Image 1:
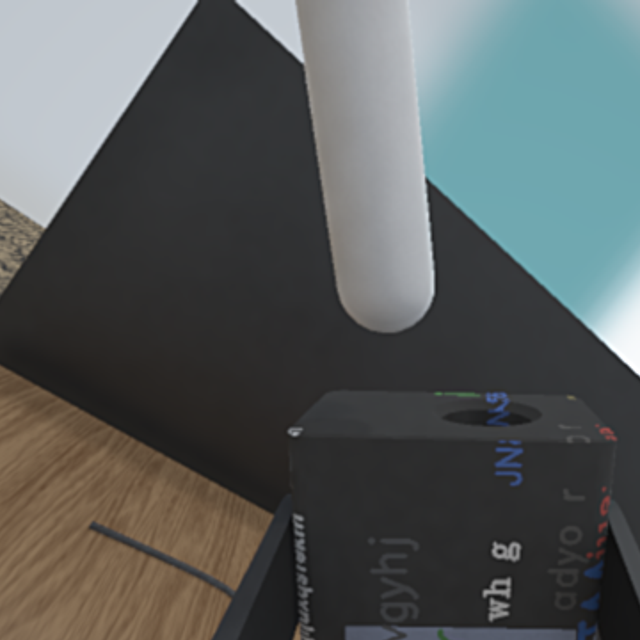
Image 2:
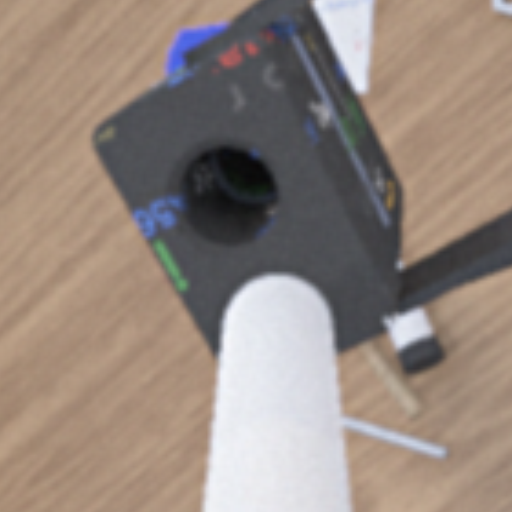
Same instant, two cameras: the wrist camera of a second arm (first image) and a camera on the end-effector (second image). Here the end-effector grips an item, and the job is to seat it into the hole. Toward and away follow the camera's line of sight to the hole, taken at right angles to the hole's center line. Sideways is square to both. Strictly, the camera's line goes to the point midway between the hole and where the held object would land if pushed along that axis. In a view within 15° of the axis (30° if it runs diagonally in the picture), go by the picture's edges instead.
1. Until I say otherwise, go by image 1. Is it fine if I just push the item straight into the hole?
No. Swing the item's back end 6 degrees right and 4 degrees away from the camera, pivoting on its tip. Move the item 13 mm right and 1 mm away from the camera. Then slide it straight in.
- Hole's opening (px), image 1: (486, 411)
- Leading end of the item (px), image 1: (391, 330)
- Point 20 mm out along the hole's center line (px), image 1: (492, 268)
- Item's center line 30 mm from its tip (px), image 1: (361, 79)
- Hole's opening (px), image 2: (227, 199)
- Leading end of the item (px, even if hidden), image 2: (278, 309)
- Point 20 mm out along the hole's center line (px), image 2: (201, 239)
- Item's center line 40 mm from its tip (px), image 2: (277, 466)
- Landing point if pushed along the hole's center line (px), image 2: (287, 282)
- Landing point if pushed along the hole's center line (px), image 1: (392, 412)
